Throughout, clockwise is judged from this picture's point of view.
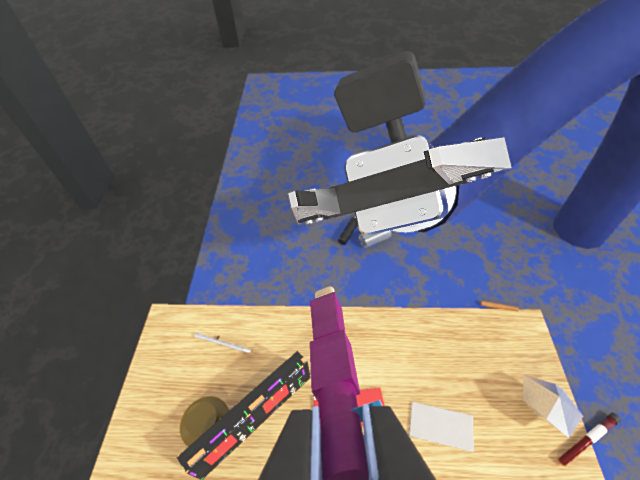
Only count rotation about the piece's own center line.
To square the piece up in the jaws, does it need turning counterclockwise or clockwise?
clockwise
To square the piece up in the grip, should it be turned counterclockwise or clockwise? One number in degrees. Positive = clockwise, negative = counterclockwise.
19
